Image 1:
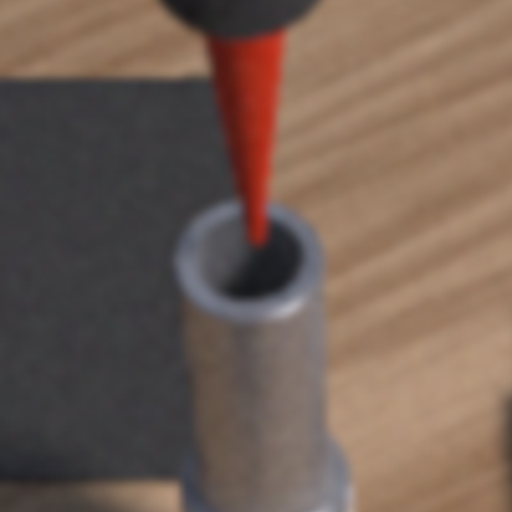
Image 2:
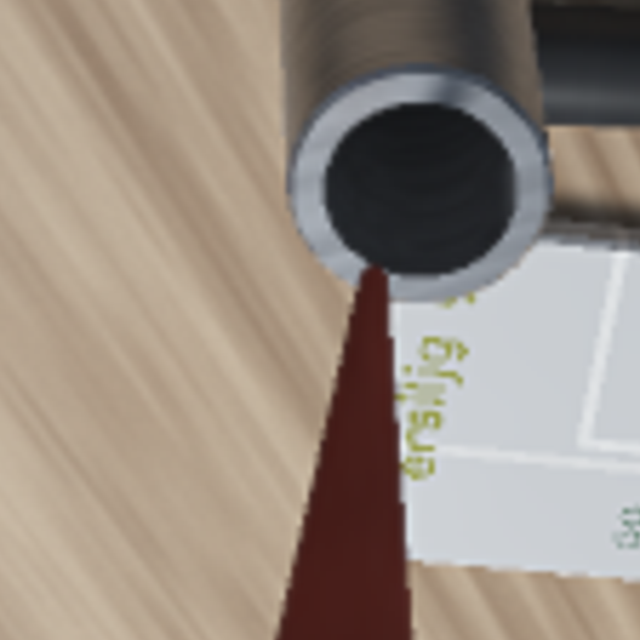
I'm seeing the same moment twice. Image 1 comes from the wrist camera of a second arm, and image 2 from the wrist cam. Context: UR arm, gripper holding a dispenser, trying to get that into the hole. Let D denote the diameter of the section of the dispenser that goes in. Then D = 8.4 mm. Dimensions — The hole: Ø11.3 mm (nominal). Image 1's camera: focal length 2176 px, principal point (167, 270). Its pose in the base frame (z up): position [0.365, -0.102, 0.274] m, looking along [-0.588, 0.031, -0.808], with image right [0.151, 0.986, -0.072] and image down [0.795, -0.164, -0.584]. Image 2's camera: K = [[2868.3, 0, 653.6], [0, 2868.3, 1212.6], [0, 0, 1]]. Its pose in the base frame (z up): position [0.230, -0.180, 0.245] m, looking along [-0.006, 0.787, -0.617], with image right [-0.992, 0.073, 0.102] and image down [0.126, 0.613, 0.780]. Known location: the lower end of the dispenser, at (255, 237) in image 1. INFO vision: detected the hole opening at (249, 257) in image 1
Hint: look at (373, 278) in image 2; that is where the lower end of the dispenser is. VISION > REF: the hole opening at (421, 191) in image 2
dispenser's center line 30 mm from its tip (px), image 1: (245, 54)
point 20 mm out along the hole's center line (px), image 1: (240, 132)
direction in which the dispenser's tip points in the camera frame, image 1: [0.06, 0.51, 0.86]
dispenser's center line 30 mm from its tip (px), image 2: (346, 629)
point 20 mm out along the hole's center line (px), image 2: (440, 401)
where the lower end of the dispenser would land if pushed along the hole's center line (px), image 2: (368, 204)
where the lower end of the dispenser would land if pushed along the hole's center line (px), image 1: (258, 281)
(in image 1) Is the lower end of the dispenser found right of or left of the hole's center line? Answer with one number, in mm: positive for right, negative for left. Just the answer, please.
0.7
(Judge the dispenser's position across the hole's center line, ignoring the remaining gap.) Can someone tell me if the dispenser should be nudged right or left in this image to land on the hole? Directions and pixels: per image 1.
It should be nudged left.
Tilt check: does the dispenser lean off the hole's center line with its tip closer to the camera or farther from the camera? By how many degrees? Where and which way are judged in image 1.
farther, 5°
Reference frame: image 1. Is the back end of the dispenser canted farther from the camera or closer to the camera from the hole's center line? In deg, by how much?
closer, 5°
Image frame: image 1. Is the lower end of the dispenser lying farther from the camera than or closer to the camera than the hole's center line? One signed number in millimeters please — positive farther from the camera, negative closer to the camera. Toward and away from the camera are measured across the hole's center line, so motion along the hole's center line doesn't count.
-3.0
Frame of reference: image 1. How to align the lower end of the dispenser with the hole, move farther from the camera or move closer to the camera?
farther
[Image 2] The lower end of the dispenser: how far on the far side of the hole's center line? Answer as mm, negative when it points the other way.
0.6
